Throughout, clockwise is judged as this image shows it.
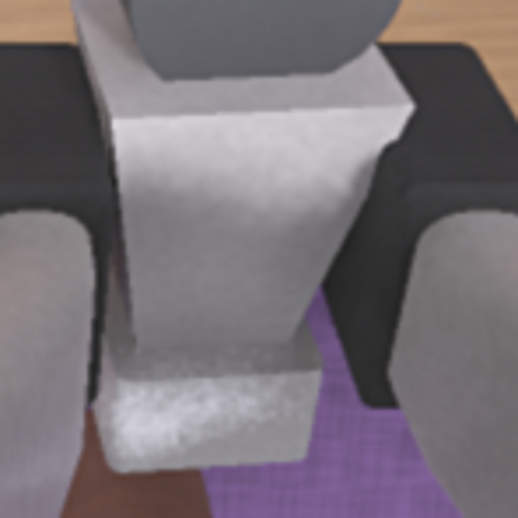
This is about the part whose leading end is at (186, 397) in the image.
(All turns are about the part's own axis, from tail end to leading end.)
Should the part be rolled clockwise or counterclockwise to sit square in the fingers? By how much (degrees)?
clockwise, 5 degrees
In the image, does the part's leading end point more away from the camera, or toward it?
away
